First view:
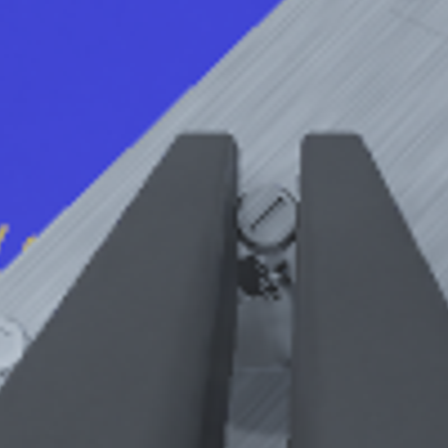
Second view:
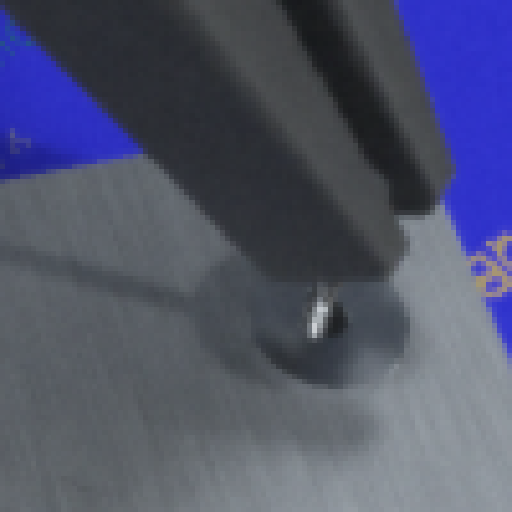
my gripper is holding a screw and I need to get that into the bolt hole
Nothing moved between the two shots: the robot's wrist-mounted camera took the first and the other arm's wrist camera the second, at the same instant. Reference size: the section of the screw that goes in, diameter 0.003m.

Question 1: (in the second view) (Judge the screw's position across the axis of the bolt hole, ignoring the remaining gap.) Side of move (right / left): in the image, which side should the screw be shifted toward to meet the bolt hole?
Right

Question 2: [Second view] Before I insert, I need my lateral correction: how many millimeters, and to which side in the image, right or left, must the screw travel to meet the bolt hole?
2 mm, right

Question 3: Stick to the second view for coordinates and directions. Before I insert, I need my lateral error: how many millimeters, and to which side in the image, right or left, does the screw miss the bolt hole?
2 mm, left

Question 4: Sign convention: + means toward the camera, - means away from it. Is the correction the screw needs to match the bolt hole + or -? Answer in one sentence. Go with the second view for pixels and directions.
The correction is -.

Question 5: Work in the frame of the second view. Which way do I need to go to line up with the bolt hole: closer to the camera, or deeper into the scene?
Deeper into the scene.
